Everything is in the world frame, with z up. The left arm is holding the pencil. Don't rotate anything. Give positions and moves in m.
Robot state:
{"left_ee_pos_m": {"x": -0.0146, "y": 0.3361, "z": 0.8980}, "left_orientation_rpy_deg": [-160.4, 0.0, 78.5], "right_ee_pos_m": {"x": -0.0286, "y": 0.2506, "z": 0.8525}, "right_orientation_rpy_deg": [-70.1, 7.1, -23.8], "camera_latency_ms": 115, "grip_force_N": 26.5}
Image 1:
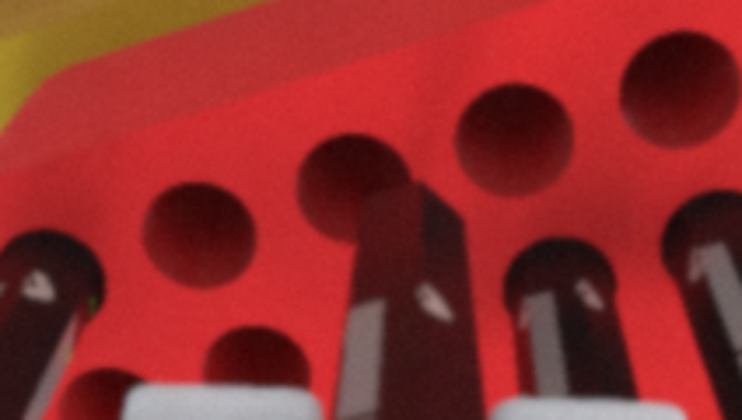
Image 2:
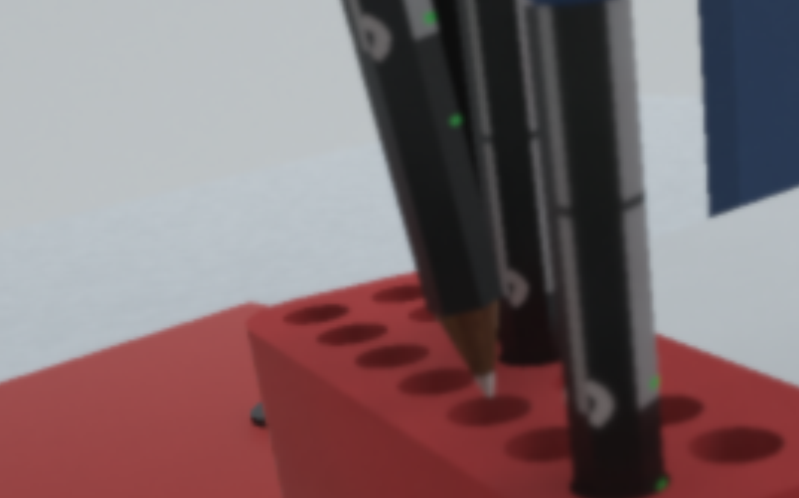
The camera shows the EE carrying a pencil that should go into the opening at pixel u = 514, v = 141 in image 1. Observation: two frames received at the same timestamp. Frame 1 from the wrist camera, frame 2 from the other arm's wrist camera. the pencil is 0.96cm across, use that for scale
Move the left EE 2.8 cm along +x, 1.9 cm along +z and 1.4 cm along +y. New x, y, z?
{"x": 0.0134, "y": 0.3501, "z": 0.9170}
